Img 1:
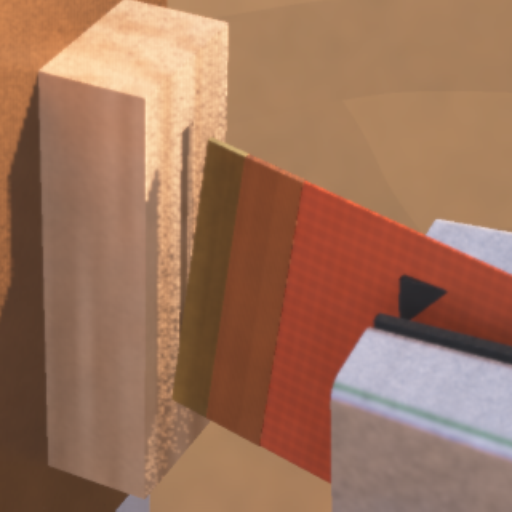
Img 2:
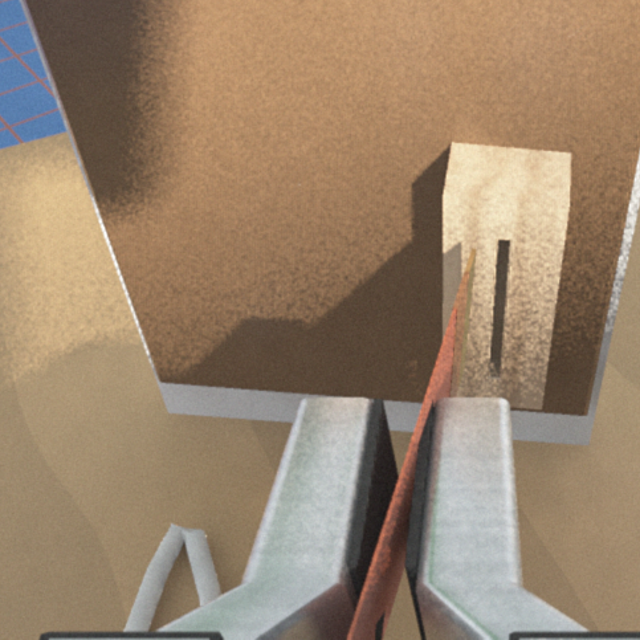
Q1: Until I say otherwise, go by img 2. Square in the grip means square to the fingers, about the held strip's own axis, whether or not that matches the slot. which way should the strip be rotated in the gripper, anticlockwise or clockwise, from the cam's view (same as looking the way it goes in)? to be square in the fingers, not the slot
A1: anticlockwise
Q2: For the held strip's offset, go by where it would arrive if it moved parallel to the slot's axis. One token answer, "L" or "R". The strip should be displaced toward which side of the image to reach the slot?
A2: R
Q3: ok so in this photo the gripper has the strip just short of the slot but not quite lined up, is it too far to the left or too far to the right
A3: too far to the left
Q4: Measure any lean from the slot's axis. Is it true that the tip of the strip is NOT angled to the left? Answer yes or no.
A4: yes
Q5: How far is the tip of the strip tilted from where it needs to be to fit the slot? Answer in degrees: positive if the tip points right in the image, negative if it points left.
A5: +8°
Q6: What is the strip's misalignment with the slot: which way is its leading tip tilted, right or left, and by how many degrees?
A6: Right, 8 degrees
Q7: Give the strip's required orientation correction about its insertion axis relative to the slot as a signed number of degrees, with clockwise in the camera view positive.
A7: -3°
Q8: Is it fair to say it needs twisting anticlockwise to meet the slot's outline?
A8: Yes
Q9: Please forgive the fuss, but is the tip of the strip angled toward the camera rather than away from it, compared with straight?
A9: Yes
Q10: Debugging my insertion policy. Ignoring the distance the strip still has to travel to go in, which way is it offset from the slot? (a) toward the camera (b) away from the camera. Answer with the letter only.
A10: a
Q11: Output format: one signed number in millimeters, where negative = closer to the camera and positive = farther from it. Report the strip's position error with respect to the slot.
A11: -2.6
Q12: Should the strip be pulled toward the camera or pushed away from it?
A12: pushed
